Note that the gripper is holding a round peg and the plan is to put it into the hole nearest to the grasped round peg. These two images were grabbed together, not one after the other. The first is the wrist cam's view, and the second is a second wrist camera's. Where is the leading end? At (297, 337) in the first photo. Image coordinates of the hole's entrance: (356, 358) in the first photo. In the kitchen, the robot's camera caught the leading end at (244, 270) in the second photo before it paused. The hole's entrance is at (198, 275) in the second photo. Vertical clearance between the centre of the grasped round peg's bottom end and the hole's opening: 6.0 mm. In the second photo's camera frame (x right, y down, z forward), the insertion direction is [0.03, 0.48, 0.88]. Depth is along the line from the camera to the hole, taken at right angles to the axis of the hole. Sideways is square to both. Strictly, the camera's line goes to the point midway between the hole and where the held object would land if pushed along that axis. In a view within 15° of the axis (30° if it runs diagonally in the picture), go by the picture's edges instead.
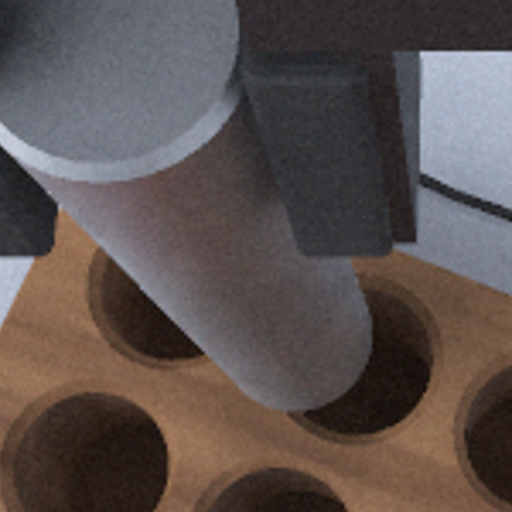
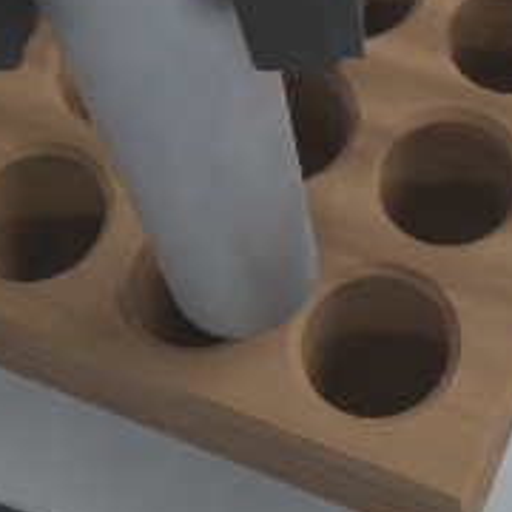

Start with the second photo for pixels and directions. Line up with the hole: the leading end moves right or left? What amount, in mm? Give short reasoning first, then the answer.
Leading end at (244, 270), hole at (198, 275)
Gap along the axis ≈ 6.0 mm
Pushed straight in, it lands at (250, 285)
Its miss has a component of 43.4 px right
Scale that way ≈ 6.37 px/mm
Offset = 43.4 / 6.37 = 6.8 mm
Answer: 6.8 mm left

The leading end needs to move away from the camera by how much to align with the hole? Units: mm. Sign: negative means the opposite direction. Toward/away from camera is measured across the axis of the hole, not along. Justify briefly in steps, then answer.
The second photo: leading end at (244, 270), hole at (198, 275)
The first photo: leading end at (297, 337), hole at (356, 358)
Let g be the gap along the axis, d the offset away from the second photo's camera, and s the offset to the right in the second photo
s ≈ 6.8 mm
In the second photo it looks -2.5 mm out along the axis: 0.43 g + 0.9 d - 0.03 s = -2.5
In the first photo it looks 5.8 mm out along the axis: 0.21 g - 0.97 d - 0.12 s = 5.8
Solving: g = 6.1 mm, d = -5.5 mm
Answer: +5.5

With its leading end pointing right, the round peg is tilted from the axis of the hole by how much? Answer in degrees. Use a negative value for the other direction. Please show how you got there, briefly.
Leading end at (244, 270)
50 mm back along its center line: (193, 111)
If it were straight, that would be at (180, 111)
The difference has a component of 10.9 px right
At about 8.27 px/mm, that's 10.9 / 8.27 = 1.3 mm
Its tail end leans asin(1.3 / 50) = 1° that way, so its leading end points left
Answer: -1

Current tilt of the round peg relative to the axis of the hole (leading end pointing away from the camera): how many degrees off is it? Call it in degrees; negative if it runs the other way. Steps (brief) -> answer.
Leading end at (244, 270)
50 mm back along its center line: (193, 111)
If it were straight, that would be at (180, 111)
The difference has a component of 4.9 px closer to the camera
At about 6.96 px/mm, that's 4.9 / 6.96 = 0.7 mm
Its tail end leans asin(0.7 / 50) = 1° that way, so its leading end points farther from the camera
Answer: +1
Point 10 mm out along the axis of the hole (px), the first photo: (352, 344)
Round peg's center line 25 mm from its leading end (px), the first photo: (271, 297)
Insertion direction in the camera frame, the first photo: [-0.03, 0.21, 0.98]
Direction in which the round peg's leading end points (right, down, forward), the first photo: [0.00, 0.22, 0.98]
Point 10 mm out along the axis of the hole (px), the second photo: (186, 249)
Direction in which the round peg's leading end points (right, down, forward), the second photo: [0.00, 0.47, 0.88]
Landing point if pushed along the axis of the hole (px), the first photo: (301, 345)
